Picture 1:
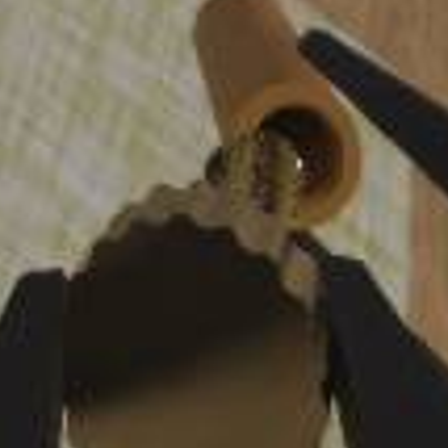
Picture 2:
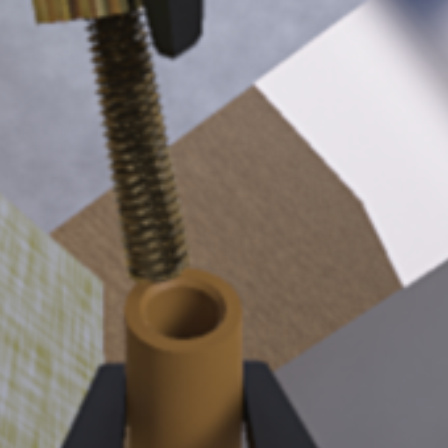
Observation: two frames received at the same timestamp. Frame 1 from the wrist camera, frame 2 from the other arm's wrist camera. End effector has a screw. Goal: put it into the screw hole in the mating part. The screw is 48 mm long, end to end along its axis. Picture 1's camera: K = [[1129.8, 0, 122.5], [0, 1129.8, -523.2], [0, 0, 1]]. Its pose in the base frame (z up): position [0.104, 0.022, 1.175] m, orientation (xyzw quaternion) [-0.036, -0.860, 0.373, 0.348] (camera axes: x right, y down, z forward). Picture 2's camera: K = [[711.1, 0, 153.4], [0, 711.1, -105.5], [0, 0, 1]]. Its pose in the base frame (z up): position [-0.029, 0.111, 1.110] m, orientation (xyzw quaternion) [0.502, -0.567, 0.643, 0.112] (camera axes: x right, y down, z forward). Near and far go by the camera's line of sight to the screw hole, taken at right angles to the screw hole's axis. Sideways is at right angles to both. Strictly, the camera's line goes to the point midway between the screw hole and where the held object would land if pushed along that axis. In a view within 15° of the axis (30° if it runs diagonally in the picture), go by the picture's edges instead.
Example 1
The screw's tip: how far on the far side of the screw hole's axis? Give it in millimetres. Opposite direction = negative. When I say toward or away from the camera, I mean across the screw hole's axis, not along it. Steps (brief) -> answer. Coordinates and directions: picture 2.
Picture 2: tip at (159, 268), screw hole at (182, 306)
Picture 1: tip at (264, 172), screw hole at (294, 155)
Let g be the gap along the axis, d the offset away from picture 2's camera, and s the offset to the right in picture 2
s ≈ -3.4 mm
In picture 2 it looks 4.9 mm out along the axis: 0.78 g + 0.62 d + 0.01 s = 4.9
In picture 1 it looks 0.1 mm out along the axis: 0.35 g - 0.86 d - 0.37 s = 0.1
Solving: g = 4.0 mm, d = 3.0 mm
=> 3.0
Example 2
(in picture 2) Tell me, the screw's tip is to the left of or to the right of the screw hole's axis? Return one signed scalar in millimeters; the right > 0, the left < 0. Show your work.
Tip at (159, 268), screw hole at (182, 306)
Gap along the axis ≈ 3.9 mm
Pushed straight in, it lands at (159, 292)
Its miss has a component of 22.8 px to the left
Scale that way ≈ 6.75 px/mm
Offset = 22.8 / 6.75 = 3.4 mm
=> -3.4
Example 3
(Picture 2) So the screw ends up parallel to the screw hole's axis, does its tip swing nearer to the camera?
No
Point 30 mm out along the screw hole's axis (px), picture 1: (344, 266)
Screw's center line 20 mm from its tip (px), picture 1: (238, 238)
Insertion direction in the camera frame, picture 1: [-0.02, 0.21, 0.98]
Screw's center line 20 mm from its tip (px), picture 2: (135, 133)
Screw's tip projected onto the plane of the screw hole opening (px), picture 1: (260, 160)
